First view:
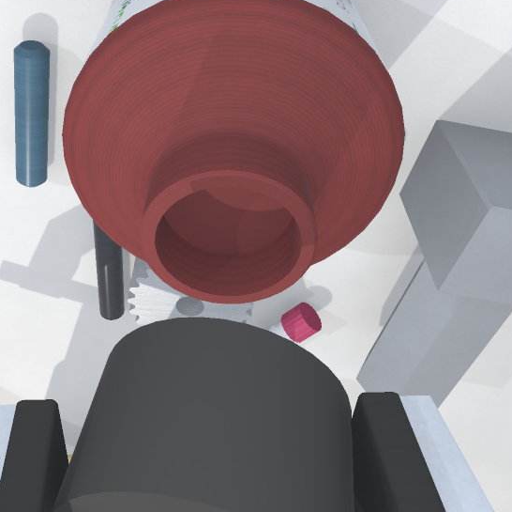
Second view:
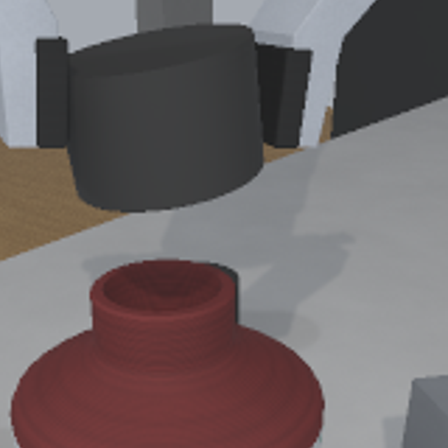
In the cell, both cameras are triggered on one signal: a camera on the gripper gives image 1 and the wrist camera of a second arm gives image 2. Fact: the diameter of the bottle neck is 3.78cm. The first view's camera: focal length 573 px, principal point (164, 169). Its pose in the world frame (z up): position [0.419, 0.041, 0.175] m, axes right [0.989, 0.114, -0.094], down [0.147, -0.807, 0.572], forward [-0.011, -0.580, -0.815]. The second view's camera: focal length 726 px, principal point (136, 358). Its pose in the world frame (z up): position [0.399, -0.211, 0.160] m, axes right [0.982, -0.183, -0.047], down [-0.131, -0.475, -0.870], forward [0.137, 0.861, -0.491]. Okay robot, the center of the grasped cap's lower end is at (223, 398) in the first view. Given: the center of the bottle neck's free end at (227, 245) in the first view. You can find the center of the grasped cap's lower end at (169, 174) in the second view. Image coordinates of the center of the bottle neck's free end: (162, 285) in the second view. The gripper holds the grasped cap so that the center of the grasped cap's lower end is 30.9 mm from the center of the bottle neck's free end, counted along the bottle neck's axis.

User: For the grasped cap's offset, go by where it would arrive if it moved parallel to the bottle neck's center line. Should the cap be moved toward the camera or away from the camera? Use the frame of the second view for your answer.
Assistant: away from the camera
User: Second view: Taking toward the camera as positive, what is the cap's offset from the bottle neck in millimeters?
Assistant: 7.7 mm
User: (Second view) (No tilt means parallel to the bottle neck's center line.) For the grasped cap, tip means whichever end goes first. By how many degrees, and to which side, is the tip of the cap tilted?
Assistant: 7° to the right
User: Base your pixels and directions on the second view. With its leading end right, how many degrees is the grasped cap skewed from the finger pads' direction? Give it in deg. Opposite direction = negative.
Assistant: 14
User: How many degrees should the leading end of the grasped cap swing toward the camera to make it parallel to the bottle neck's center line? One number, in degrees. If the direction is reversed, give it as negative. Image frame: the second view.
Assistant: 4
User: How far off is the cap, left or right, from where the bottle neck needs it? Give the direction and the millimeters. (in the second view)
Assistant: 2.5 mm right
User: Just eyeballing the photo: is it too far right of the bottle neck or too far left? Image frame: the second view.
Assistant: It's too far right.
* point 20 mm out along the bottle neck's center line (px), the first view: (226, 319)
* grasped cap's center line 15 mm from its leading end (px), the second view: (159, 108)
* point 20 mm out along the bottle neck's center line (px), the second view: (159, 210)
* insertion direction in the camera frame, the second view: [0.05, 0.87, 0.49]
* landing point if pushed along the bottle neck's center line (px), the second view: (172, 297)
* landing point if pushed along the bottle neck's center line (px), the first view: (224, 272)
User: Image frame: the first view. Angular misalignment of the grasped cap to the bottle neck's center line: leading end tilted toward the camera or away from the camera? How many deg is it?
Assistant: 1° toward
